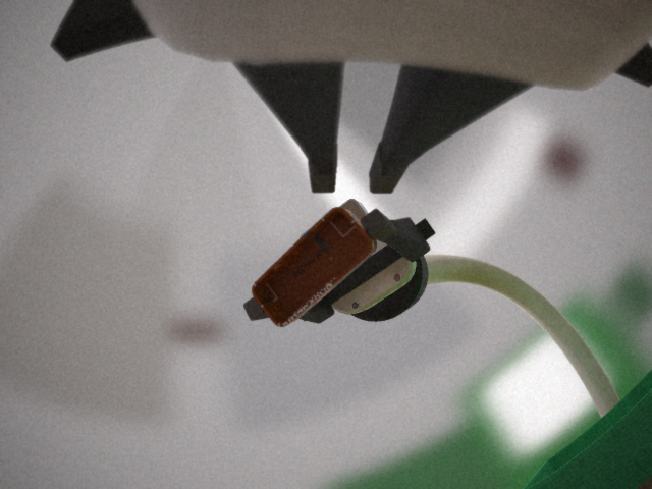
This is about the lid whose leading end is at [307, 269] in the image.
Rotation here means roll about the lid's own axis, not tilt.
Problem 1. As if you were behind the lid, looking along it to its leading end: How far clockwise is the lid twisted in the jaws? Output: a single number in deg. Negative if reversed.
7
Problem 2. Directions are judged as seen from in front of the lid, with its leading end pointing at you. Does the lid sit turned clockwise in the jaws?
No
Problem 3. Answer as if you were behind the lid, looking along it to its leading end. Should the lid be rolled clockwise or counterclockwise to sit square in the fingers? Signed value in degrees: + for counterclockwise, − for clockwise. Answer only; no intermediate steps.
7
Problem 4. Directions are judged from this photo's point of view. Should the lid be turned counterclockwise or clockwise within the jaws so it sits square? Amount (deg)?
7 degrees clockwise
